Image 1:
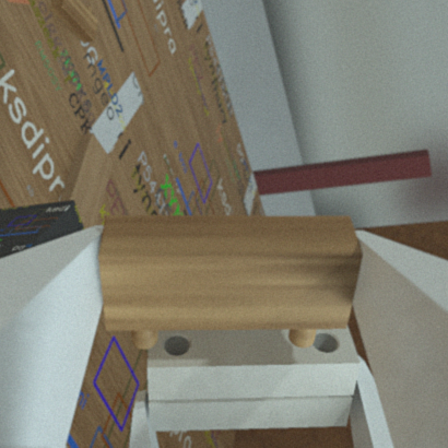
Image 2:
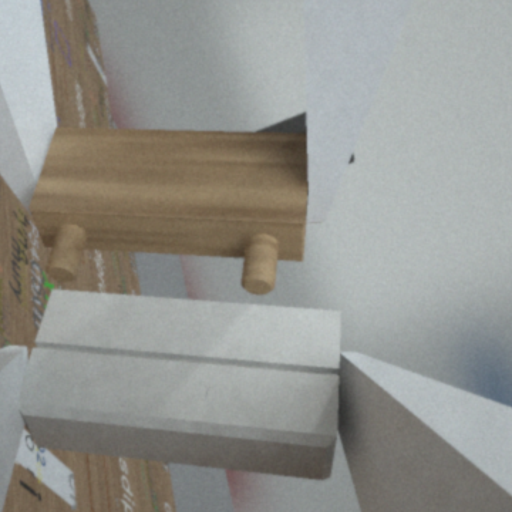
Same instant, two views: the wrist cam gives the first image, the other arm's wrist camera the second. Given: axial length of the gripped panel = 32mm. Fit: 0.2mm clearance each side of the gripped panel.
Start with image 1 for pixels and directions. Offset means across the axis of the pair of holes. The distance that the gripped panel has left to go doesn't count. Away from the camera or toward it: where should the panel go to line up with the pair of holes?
Away from it
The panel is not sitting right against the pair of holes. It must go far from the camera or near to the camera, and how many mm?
Far from the camera, by 5.1 mm.
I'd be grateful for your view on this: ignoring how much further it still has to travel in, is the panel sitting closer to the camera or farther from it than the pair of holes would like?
closer
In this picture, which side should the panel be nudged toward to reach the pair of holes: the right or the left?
It should be nudged toward the right.
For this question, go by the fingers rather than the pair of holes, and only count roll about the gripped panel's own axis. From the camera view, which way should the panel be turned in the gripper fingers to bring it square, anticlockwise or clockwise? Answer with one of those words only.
clockwise
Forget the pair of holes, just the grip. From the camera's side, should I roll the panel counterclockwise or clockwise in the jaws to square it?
clockwise
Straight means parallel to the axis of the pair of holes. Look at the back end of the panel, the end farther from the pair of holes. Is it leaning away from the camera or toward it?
Toward it
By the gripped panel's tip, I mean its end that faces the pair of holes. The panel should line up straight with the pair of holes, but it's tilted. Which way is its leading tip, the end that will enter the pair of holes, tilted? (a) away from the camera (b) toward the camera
a
